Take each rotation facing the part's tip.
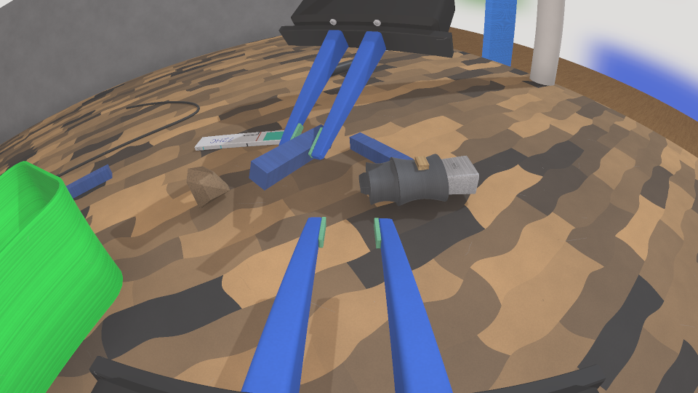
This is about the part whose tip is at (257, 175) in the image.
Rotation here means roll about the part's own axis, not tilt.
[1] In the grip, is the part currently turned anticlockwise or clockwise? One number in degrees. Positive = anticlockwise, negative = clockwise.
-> -20.4
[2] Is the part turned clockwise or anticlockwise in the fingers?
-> Clockwise
